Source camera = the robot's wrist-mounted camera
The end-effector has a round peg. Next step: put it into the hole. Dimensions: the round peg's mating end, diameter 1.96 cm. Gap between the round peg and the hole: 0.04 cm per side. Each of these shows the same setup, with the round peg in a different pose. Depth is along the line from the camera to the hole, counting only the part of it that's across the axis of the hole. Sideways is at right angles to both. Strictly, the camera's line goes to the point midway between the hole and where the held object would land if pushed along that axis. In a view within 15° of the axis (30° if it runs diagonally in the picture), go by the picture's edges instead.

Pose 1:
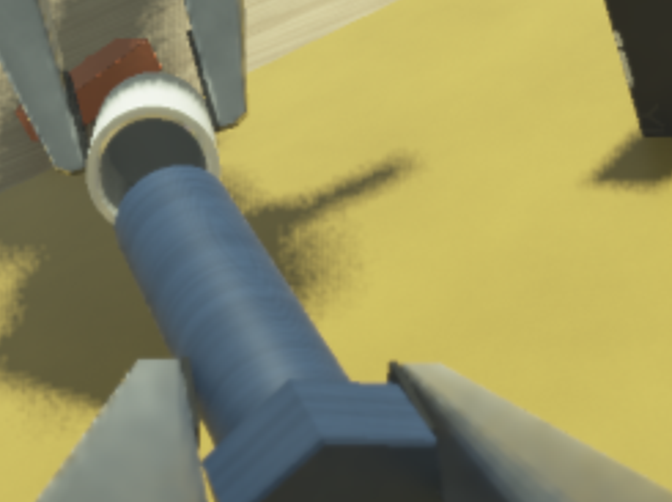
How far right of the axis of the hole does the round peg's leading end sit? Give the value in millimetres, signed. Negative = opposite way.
3
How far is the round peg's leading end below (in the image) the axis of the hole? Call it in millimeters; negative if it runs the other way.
-1
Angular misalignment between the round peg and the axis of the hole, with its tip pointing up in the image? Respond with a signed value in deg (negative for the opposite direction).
14.7
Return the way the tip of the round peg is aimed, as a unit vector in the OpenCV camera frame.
[-0.25, -0.59, 0.77]

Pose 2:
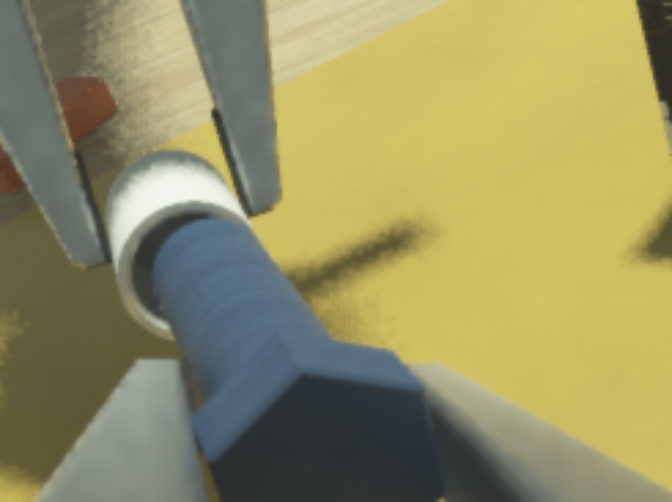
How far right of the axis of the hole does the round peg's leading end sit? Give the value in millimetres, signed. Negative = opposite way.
3
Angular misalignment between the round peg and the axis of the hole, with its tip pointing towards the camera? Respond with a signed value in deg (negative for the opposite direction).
1.5
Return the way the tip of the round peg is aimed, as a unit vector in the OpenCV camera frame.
[-0.13, -0.39, 0.91]

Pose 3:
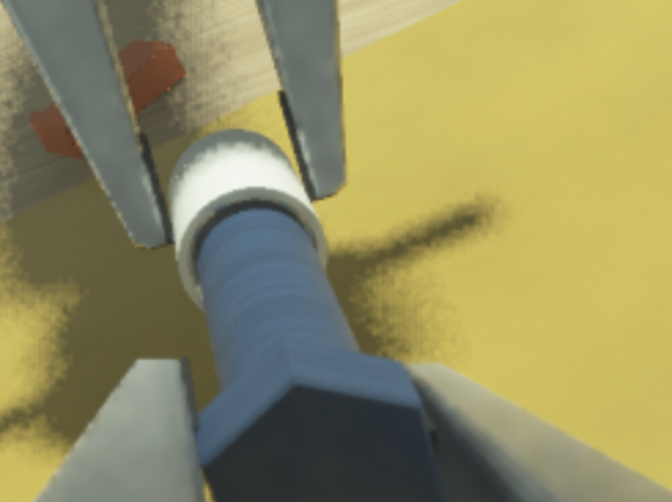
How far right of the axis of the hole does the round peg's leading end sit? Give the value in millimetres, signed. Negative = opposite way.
0
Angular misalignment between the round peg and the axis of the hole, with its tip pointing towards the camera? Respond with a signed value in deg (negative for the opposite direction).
0.0
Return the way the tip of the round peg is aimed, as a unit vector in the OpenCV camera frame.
[-0.01, -0.43, 0.90]

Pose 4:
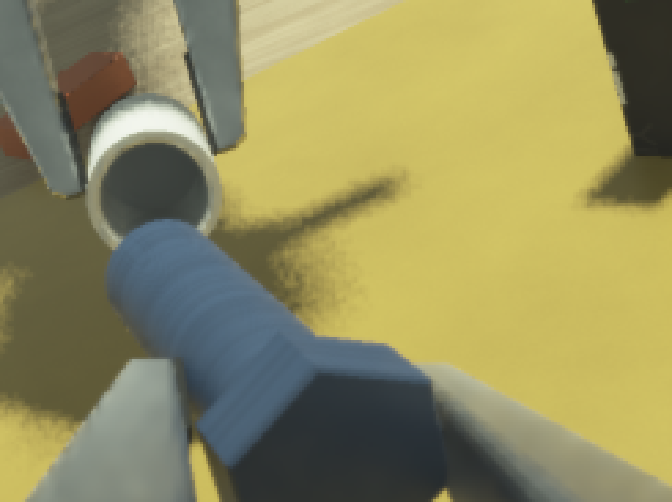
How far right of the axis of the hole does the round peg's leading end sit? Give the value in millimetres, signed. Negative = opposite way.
-1
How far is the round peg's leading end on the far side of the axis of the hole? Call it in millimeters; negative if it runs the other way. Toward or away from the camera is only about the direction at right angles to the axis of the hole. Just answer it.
6
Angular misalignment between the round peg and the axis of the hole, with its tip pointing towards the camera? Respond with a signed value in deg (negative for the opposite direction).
2.8
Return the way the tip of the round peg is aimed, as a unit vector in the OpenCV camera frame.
[-0.27, -0.38, 0.89]

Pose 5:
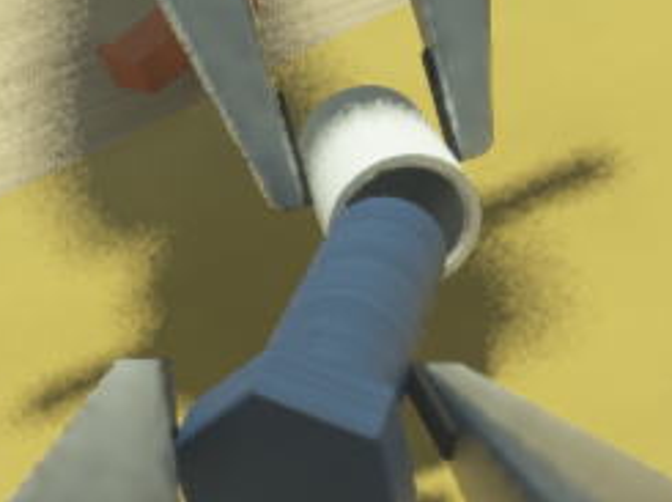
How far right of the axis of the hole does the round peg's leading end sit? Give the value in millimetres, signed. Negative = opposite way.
-4
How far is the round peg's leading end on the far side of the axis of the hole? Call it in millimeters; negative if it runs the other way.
1
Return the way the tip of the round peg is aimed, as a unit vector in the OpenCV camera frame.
[0.35, -0.47, 0.81]

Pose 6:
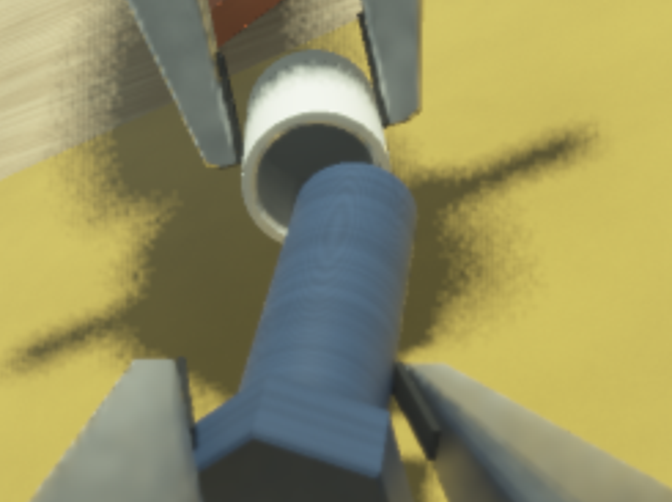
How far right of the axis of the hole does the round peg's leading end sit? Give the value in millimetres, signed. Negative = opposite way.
6
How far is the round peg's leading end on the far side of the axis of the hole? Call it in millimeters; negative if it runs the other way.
1
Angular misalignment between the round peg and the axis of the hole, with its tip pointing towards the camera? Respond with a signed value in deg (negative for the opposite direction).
7.2
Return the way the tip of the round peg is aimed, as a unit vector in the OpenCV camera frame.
[0.27, -0.61, 0.75]

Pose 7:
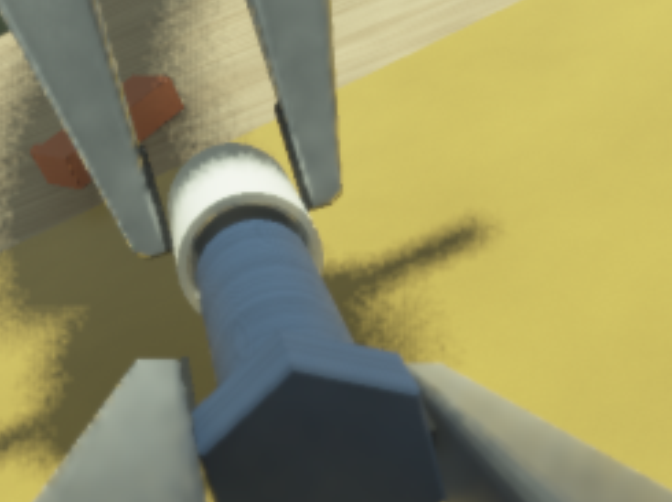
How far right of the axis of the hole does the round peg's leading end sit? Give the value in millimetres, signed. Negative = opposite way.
0
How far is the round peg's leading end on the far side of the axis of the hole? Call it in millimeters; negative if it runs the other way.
0
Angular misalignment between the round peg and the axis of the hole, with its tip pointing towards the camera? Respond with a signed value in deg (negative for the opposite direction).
0.0
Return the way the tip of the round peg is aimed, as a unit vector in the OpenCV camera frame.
[-0.01, -0.38, 0.92]

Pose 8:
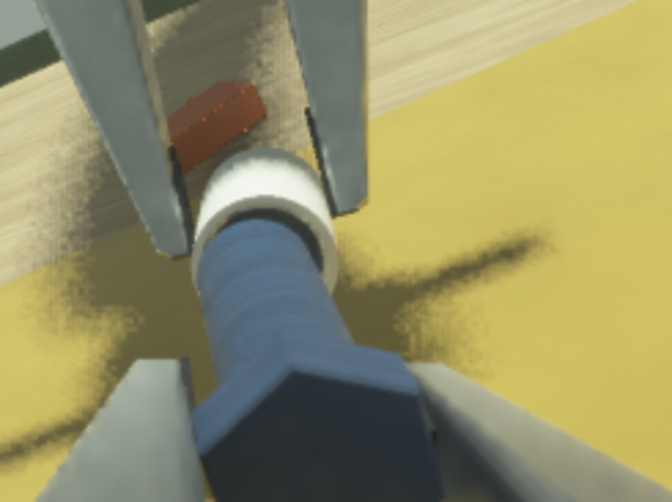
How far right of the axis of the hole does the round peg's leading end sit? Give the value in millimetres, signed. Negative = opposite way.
-2
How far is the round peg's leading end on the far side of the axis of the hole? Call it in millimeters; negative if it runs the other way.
-1
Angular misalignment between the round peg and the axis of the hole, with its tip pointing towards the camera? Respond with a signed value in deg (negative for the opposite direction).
0.5
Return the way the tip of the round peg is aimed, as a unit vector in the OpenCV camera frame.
[-0.01, -0.38, 0.92]
